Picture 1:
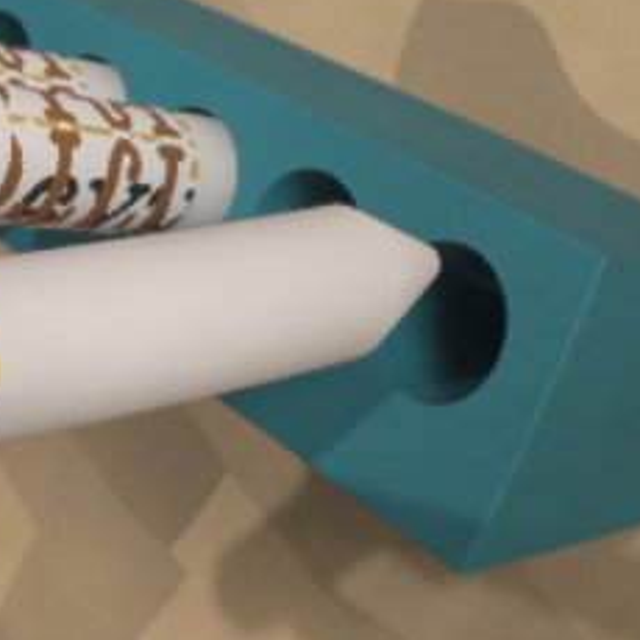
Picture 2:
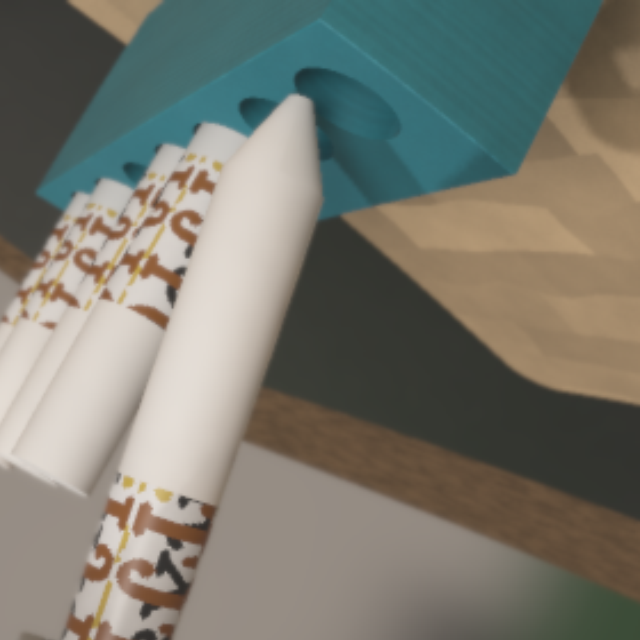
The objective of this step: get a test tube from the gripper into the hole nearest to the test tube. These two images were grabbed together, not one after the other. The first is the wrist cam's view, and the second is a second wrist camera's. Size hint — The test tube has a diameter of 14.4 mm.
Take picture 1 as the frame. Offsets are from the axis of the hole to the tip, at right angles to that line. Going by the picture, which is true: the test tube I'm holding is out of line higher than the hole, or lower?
higher
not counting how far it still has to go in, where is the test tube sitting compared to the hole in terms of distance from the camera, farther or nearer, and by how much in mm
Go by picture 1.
farther, 0.6 mm
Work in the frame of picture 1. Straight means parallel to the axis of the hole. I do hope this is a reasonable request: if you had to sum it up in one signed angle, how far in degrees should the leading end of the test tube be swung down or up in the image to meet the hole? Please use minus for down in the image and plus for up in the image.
-9.8°
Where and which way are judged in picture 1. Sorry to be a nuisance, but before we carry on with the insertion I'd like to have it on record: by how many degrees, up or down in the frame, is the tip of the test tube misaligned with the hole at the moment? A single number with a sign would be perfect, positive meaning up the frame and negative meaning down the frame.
+9.8°
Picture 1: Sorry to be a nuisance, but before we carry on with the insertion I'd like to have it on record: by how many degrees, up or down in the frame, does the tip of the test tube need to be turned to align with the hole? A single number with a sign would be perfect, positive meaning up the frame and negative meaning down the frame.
-9.8°
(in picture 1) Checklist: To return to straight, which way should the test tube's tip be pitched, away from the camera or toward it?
The tip should be pitched 7.3° away from the camera.
